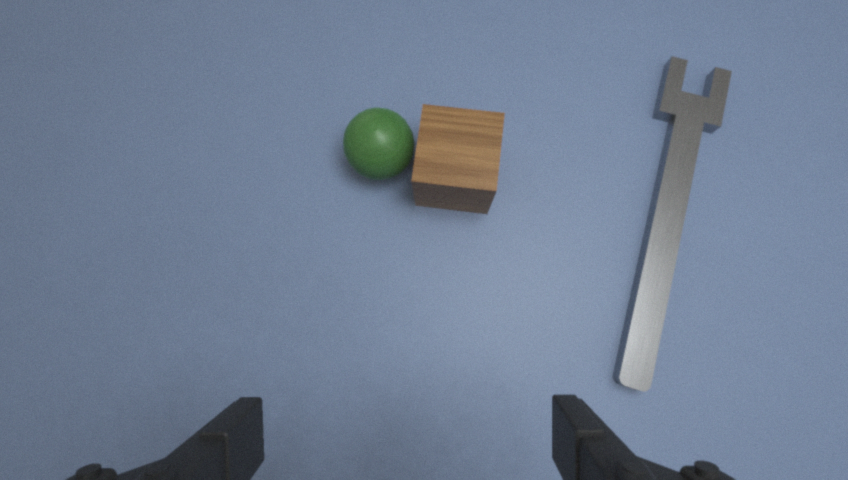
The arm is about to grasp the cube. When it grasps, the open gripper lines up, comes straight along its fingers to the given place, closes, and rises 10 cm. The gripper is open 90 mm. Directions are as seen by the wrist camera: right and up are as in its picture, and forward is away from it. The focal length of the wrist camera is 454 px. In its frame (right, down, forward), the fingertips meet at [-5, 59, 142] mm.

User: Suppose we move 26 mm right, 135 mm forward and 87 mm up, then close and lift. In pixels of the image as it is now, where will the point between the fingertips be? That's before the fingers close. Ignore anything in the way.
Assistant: [457, 194]

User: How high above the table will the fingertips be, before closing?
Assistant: 18 mm

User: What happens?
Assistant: It's held firmly, and lifts cleanly.

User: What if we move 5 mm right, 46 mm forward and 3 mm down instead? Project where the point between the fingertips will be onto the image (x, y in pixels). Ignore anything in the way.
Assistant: [422, 388]

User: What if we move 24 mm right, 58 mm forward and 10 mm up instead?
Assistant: [466, 349]

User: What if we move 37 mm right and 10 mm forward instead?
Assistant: [517, 415]

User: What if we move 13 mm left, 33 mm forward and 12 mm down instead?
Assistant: [376, 422]

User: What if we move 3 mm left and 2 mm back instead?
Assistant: [395, 430]

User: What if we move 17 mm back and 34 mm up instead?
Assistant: [404, 332]

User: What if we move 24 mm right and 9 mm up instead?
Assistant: [482, 399]
